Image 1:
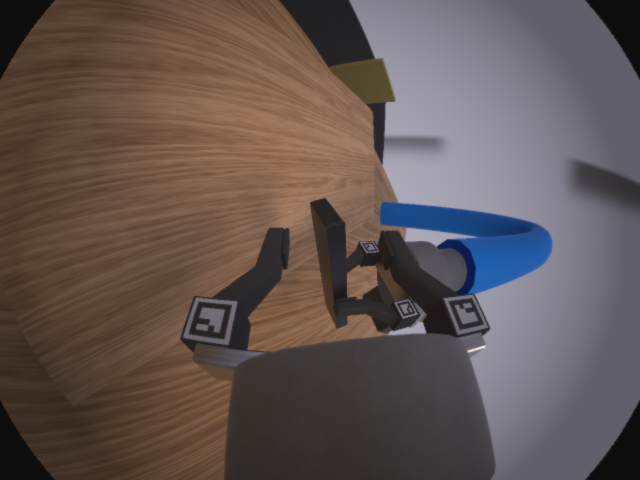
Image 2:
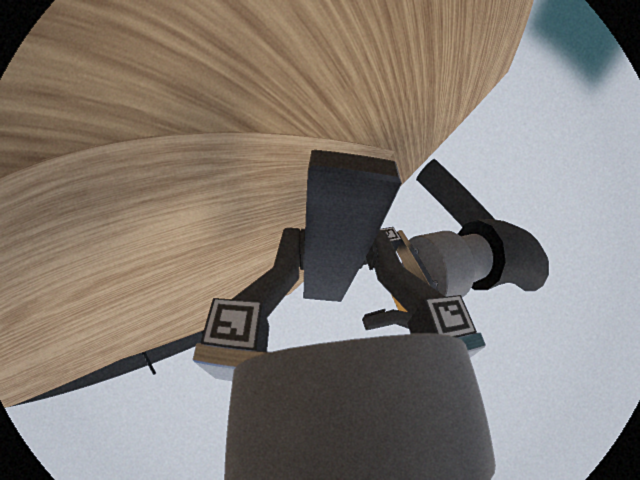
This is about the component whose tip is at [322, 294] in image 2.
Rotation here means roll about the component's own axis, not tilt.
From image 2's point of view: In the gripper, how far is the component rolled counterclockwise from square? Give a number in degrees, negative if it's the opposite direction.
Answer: -5

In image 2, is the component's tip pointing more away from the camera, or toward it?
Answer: away

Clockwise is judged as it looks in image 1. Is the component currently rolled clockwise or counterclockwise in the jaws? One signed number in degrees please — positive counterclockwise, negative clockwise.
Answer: 5

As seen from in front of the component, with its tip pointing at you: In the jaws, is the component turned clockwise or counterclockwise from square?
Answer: counterclockwise

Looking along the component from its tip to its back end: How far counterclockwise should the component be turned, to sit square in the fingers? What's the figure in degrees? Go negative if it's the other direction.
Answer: -5
